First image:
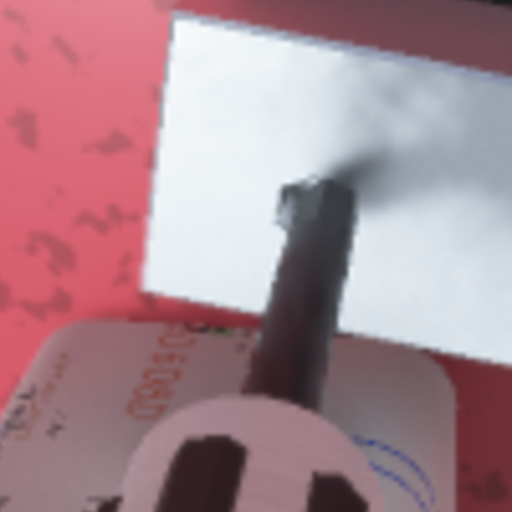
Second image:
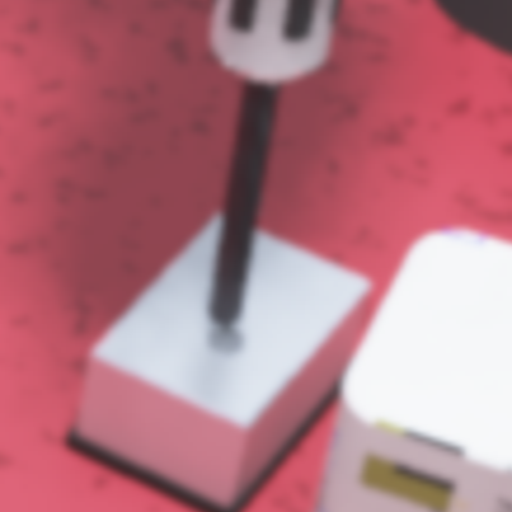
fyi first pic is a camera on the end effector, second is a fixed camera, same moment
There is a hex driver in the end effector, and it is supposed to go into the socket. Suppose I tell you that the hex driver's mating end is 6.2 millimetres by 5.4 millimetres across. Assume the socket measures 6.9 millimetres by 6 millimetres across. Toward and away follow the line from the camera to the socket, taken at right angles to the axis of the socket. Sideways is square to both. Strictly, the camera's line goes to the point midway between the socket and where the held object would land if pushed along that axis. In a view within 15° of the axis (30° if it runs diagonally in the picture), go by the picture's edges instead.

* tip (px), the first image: [328, 206]
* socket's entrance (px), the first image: [309, 211]
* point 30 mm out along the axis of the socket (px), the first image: [248, 365]
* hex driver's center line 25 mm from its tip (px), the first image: [299, 321]
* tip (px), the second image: [223, 318]
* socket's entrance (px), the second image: [227, 340]
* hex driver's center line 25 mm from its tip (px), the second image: [243, 198]
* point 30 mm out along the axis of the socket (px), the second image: [255, 206]
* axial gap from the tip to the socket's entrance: 2.5 mm
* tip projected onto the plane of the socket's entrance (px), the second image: [221, 329]
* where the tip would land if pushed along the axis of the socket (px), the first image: [333, 195]
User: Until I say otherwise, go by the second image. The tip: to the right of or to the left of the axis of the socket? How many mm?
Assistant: 1.4 mm left
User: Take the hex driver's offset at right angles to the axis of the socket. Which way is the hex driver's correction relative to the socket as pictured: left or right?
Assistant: Right
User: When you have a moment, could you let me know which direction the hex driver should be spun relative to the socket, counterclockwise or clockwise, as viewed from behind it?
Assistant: Clockwise
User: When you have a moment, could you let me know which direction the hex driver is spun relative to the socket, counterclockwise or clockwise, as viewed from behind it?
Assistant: Counterclockwise
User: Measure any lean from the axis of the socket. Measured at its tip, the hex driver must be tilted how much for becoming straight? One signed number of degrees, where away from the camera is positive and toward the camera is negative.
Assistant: +4°
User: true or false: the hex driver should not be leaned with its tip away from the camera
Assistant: false
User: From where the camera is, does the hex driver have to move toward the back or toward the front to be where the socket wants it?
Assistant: front
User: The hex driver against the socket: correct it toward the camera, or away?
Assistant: toward the camera
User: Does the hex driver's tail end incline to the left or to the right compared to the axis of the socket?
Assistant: left
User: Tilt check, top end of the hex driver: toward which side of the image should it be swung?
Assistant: Right
